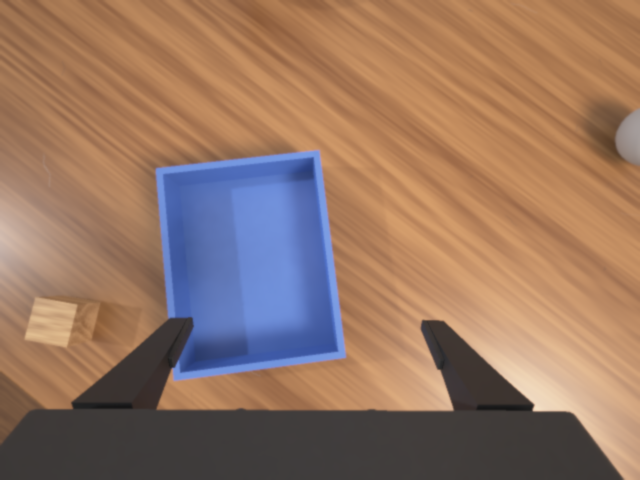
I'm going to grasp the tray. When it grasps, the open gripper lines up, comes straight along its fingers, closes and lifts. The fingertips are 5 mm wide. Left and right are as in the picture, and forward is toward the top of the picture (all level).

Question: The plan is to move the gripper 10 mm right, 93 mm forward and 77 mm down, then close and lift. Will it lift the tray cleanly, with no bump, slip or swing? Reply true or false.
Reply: false
